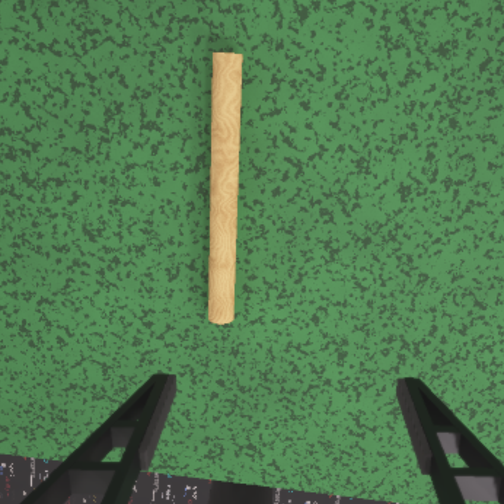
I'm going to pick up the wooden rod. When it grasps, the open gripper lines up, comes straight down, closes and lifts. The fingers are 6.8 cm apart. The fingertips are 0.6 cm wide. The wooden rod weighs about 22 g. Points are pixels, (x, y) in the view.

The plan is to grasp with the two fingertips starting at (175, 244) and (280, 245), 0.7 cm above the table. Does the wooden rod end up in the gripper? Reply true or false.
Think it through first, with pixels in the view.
Way in: clear.
The fingers overlap it by 1.0 cm from their tips.
Width at the pads: 1.6 cm
Once gripped, the pads press on it head-on.
Weight: about 22 g
Center of mass: (224, 196), 3.2 cm horizontally from the middle of where it's gripped
The pads can hold that.
Answer: true
